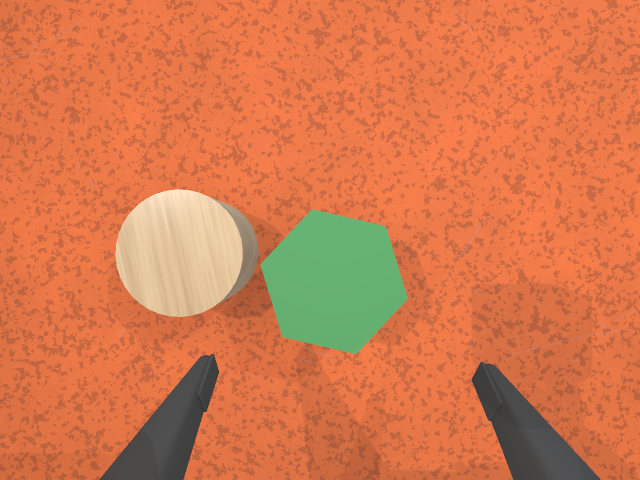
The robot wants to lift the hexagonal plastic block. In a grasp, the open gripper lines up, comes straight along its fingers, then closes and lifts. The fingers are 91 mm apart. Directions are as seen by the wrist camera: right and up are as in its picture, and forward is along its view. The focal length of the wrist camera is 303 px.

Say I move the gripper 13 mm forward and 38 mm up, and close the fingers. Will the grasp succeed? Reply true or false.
true
